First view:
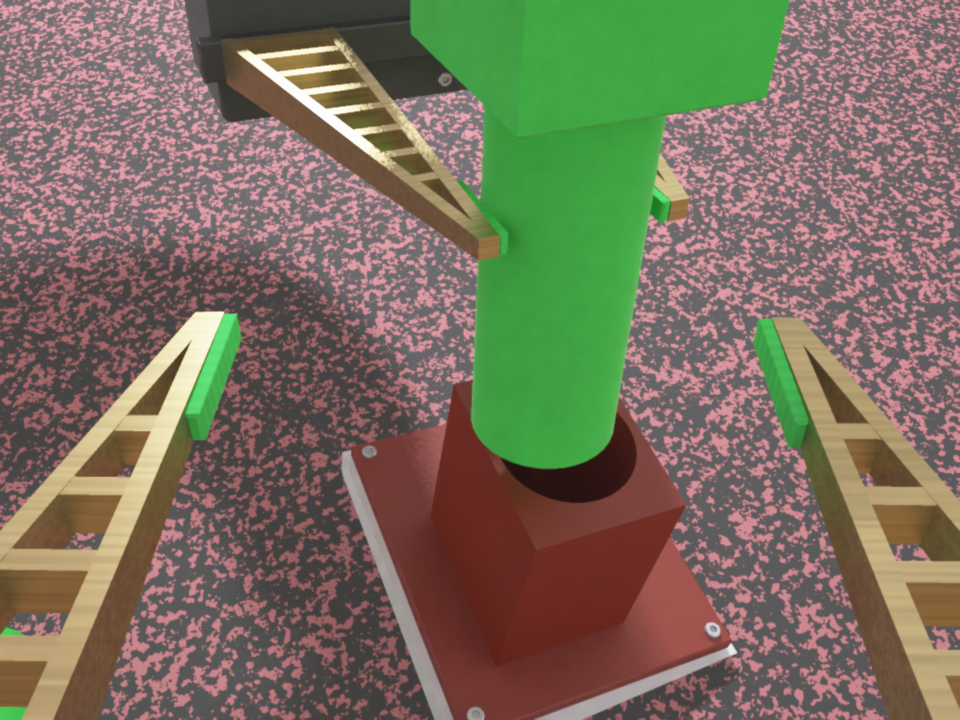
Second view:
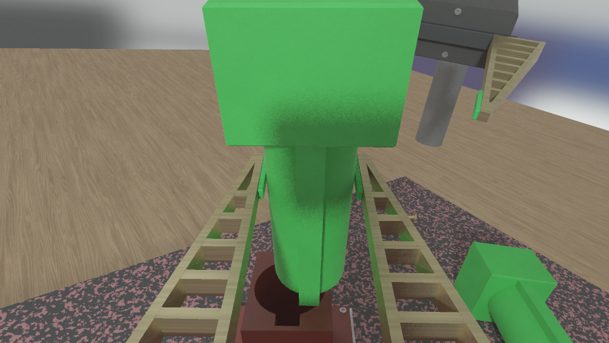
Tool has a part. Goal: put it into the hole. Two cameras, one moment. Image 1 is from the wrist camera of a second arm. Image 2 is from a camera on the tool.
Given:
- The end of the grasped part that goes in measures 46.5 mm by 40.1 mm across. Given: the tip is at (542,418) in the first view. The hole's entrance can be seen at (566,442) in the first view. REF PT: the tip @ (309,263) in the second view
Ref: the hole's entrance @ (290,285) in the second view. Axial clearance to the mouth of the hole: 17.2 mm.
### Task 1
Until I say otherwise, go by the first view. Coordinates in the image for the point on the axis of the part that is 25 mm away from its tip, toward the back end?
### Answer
(549,347)
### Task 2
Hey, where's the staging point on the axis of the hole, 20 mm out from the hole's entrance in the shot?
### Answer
(580,400)
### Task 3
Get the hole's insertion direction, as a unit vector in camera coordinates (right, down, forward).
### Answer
[-0.13, 0.66, 0.74]
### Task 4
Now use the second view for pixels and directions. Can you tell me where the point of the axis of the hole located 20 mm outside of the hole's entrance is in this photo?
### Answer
(288,260)
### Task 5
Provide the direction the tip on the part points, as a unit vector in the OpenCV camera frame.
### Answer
[0.00, 0.78, 0.63]
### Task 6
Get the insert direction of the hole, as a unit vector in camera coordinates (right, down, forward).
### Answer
[0.02, 0.88, 0.47]
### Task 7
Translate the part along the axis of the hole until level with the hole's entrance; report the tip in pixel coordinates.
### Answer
(310,284)
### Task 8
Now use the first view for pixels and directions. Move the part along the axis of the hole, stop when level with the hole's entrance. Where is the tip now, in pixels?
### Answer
(531,454)
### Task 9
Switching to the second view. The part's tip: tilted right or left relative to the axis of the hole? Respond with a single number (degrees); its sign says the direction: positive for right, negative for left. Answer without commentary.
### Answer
-1
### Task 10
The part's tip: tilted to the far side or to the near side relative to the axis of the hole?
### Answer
far side
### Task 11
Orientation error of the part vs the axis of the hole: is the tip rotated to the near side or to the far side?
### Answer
far side
